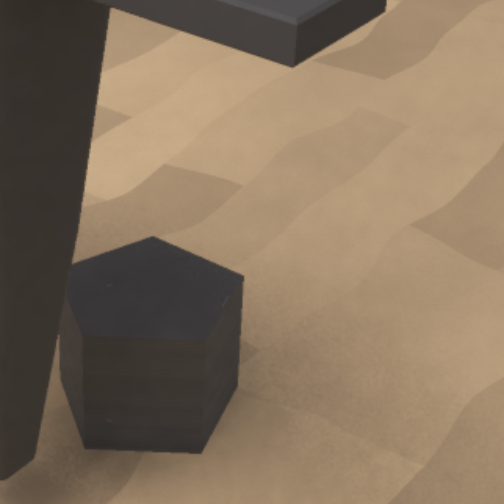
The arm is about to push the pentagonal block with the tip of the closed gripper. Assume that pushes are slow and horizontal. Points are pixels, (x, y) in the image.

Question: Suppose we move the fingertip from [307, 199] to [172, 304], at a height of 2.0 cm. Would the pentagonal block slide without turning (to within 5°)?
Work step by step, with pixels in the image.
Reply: In the image, it goes mostly left.
The center of mass is at [147, 346]. Projected to the push's height, it's at [147, 323].
The push's line passes through the center of mass.
Pushing left, through the center of mass, slides it with almost no turn.
Answer: Yes.
